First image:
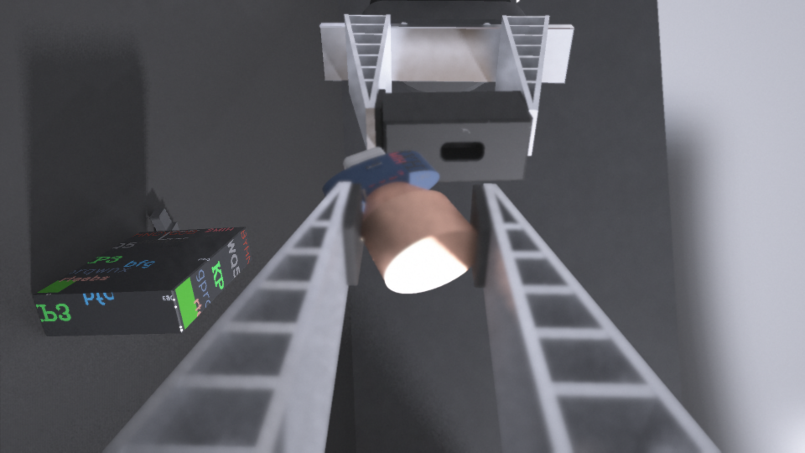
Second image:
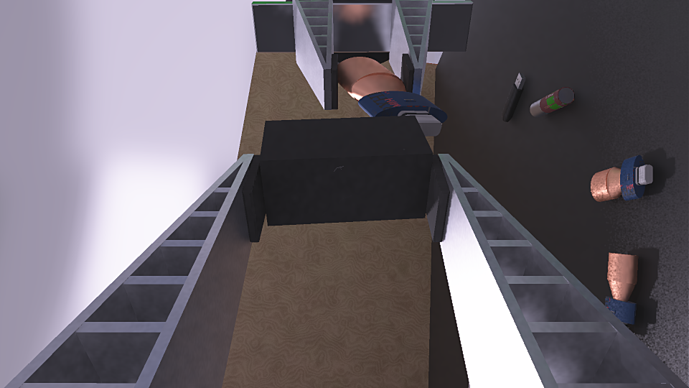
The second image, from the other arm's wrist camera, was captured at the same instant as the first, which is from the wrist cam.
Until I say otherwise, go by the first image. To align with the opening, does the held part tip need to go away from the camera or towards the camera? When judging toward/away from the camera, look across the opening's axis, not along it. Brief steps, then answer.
The first image: leading end at (363, 159), opening at (462, 151)
The second image: leading end at (426, 129), opening at (335, 146)
Let g be the gap along the axis, d the offset away from the first image's camera, and s the offset to the right in the first image
s ≈ -26.2 mm
In the first image it looks -5.6 mm out along the axis: 0.46 g + 0.87 d + 0.17 s = -5.6
In the second image it looks 1.6 mm out along the axis: 0.49 g - 0.85 d + 0.19 s = 1.6
Solving: g = 5.8 mm, d = -4.4 mm
Final answer: Away
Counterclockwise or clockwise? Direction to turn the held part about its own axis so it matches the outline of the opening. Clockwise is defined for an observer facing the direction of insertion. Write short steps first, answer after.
Across its leading end, its midline runs from (344, 166) to (381, 152)
Matched to the opening, that would run from (343, 162) to (381, 156)
So it's rolled about 11° counterclockwise
Final answer: Clockwise
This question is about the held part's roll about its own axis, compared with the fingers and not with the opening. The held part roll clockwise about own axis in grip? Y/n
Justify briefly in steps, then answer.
Across its leading end, its midline runs from (344, 166) to (381, 152)
Square in the fingers, that would run from (343, 162) to (381, 156)
So it's rolled about 11° counterclockwise
Final answer: No
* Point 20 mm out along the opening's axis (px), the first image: (472, 189)
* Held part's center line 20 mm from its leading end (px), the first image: (388, 195)
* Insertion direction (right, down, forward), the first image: [-0.04, -0.56, 0.83]
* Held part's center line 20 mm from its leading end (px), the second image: (393, 102)
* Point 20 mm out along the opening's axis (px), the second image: (331, 115)
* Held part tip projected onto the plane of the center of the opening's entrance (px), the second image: (431, 139)
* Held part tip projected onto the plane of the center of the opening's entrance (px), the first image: (363, 149)
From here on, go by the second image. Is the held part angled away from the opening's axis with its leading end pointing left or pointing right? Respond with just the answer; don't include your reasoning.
Right
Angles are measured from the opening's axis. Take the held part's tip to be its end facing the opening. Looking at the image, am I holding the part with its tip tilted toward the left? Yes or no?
No
